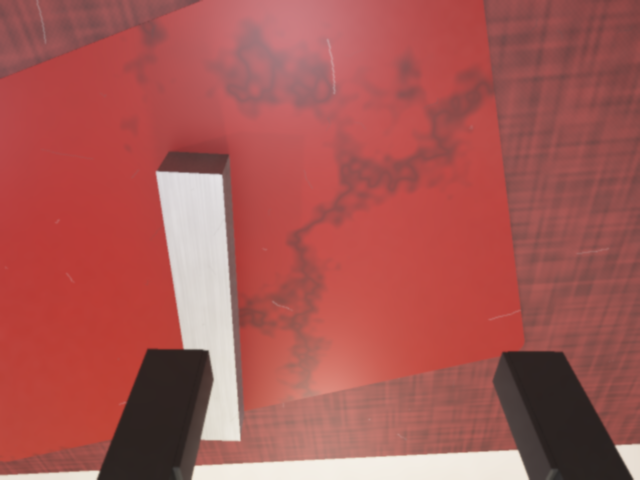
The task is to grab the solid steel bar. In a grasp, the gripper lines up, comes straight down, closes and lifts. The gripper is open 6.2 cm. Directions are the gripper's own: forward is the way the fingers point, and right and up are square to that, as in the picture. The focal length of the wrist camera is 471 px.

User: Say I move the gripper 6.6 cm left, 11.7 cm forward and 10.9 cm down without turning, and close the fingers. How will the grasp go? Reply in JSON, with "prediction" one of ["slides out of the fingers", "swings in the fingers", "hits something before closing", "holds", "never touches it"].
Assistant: {"prediction": "holds"}

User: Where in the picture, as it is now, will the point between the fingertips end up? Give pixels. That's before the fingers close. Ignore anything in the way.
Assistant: (211, 330)

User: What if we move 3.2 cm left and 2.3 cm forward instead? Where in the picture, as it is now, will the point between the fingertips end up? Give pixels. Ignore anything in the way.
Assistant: (223, 292)

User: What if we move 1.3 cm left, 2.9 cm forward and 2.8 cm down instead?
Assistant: (301, 350)

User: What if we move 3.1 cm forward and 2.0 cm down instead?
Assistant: (344, 327)

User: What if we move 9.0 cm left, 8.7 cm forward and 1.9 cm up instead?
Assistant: (79, 126)
